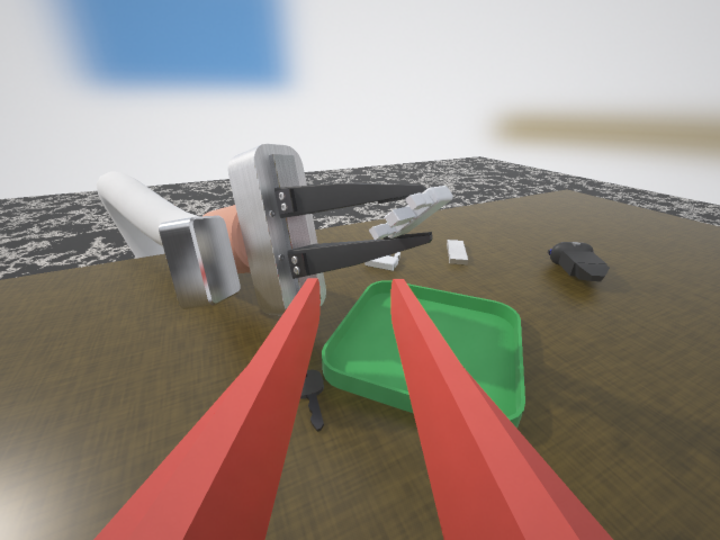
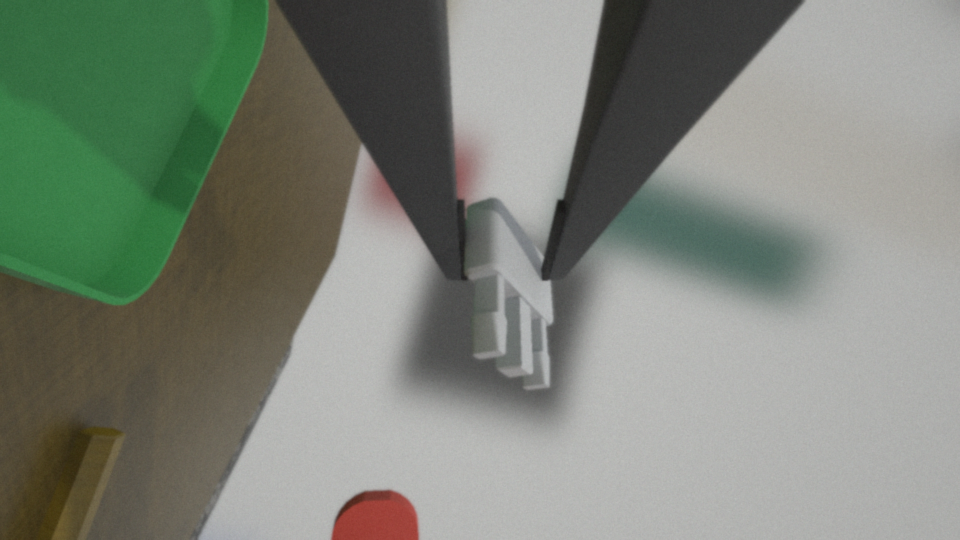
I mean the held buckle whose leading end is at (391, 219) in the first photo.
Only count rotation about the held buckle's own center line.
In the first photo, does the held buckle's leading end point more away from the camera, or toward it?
toward
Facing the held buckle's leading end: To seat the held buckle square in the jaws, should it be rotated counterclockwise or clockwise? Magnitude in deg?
clockwise, 28°
